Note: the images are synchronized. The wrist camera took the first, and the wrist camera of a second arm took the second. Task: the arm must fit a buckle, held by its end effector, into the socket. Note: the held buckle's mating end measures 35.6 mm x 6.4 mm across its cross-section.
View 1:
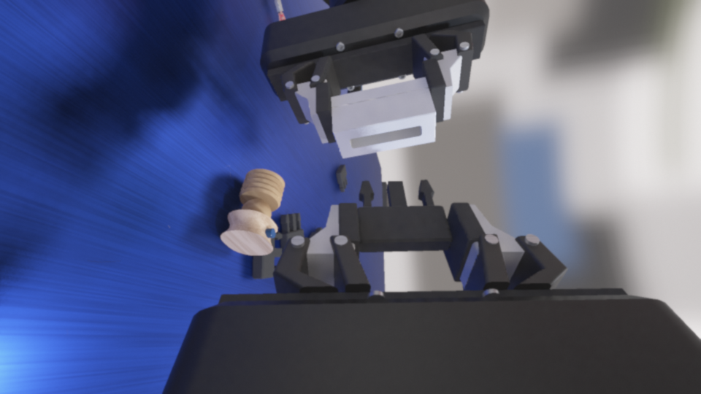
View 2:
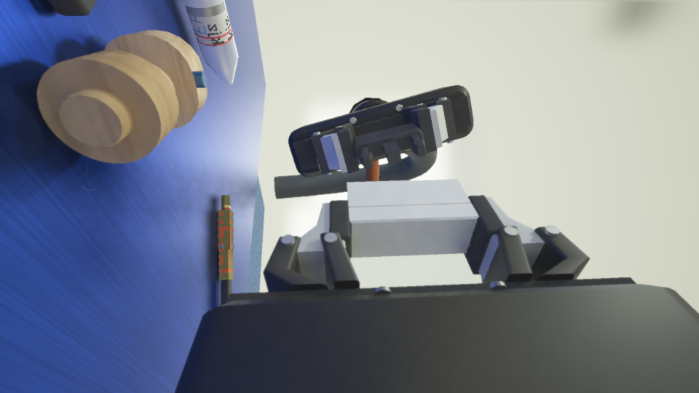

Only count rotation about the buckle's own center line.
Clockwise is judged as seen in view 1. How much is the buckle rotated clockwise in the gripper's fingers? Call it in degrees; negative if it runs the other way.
-2
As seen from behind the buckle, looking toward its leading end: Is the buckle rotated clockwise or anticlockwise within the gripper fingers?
Anticlockwise
